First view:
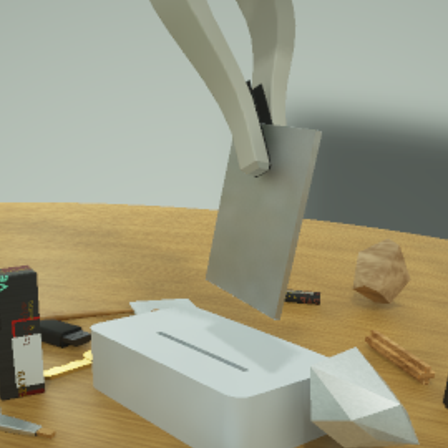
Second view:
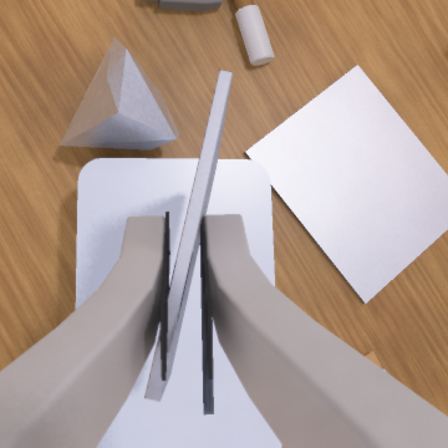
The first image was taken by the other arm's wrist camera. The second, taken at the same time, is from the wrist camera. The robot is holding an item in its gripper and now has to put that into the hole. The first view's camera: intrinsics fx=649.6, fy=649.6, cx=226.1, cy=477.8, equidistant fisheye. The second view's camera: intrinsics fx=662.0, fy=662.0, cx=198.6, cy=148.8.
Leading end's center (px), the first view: (239,298)
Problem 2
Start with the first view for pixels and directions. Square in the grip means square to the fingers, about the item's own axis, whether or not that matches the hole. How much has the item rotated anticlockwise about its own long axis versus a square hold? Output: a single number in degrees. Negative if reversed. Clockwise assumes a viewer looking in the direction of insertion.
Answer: -14
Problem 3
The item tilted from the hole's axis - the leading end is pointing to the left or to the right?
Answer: Left
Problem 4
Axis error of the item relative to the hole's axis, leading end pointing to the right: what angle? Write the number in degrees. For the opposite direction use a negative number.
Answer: -8
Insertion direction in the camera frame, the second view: [-0.16, 0.21, 0.97]
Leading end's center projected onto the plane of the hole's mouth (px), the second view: (178,267)
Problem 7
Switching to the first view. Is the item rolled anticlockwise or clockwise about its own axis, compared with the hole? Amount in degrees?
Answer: 14° clockwise
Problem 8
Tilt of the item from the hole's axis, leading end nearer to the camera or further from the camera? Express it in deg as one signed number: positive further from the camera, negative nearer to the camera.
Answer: -3
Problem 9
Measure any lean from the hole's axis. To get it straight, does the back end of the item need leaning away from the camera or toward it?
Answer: Toward the camera
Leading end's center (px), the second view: (190,264)
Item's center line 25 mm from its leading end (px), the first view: (252,235)
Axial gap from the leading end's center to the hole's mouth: 23.7 mm
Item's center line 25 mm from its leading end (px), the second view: (190,253)
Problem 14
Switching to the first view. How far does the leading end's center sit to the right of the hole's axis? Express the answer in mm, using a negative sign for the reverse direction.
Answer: 14.9
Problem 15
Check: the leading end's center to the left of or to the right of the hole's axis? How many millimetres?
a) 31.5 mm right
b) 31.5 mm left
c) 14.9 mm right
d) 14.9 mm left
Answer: c
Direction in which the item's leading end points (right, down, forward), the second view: [-0.02, 0.27, 0.96]
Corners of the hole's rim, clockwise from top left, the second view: (199,217), (209,217), (214,414), (203,414)
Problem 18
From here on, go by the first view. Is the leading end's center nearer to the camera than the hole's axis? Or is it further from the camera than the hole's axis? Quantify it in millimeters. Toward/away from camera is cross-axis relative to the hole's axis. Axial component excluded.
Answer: 4.7 mm nearer
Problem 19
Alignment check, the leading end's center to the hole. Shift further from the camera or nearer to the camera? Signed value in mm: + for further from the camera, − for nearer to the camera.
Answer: 4.7
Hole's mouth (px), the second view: (206,313)
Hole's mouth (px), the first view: (199,349)
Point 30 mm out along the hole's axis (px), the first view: (201,277)
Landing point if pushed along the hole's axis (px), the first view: (236,355)
